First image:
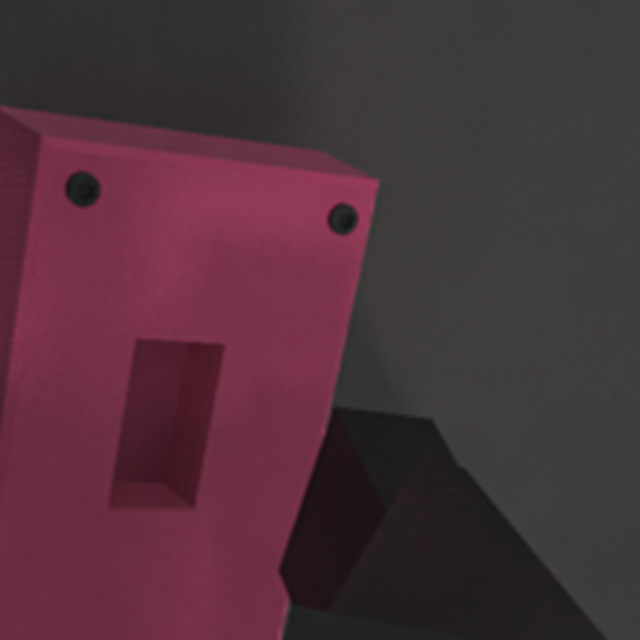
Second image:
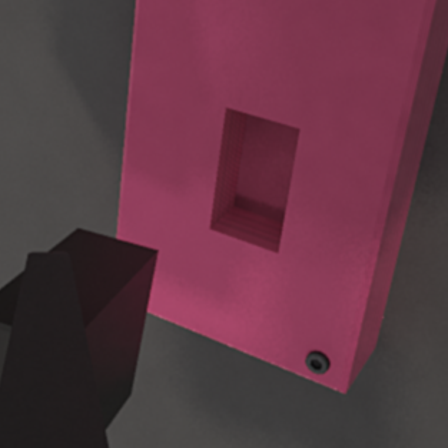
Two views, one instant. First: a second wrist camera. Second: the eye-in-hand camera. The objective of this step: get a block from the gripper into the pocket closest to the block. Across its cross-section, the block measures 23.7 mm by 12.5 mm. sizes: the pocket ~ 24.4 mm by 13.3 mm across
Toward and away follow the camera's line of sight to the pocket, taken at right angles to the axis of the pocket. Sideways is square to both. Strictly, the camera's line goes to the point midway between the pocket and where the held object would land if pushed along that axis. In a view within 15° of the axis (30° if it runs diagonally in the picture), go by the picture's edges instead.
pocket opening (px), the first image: x=166, y=427
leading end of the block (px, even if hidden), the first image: x=352, y=493
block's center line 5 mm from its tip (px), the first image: x=364, y=517
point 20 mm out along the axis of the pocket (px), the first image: x=232, y=483
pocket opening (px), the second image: x=252, y=181
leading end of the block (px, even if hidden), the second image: x=106, y=310
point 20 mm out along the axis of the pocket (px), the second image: x=200, y=230
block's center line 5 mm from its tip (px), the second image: x=95, y=322
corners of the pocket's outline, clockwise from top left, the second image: x=225, y=107, x=300, y=128, x=278, y=253, x=209, y=229
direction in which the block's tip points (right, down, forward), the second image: [0.38, -0.22, 0.90]
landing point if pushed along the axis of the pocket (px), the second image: x=220, y=205
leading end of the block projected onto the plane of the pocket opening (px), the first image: x=208, y=382
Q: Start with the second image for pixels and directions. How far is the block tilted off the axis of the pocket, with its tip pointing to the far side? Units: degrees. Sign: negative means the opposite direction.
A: +17
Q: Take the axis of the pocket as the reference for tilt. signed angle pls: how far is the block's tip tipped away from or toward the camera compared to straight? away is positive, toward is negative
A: +17°
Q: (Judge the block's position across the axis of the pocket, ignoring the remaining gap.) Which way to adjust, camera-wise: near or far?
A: Near.
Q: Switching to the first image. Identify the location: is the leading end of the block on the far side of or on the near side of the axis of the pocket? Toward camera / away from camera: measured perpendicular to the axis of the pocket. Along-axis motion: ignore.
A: far side
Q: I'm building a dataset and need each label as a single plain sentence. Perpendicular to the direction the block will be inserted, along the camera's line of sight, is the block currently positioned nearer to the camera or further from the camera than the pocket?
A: It is positioned further from the camera.
